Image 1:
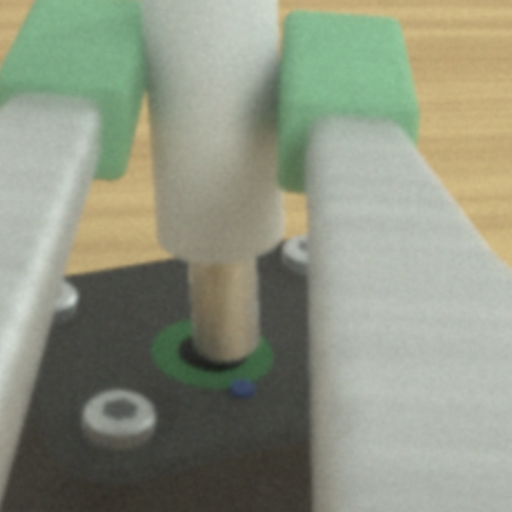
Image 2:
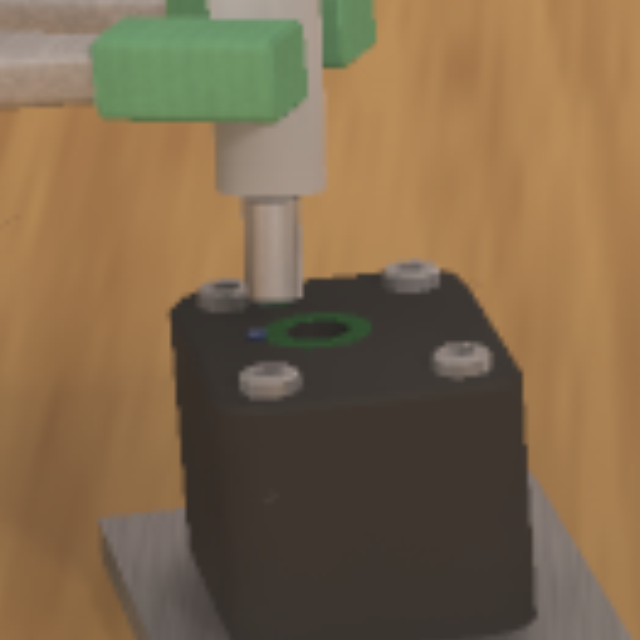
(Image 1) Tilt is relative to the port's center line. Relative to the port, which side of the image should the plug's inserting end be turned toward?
Left

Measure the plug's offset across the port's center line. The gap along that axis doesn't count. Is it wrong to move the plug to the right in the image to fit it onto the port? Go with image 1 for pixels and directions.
Yes

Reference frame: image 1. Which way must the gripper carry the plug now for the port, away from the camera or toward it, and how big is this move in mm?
Away from the camera, 3.6 mm.

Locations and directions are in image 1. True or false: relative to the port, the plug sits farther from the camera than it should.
False

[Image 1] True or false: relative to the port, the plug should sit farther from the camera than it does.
True
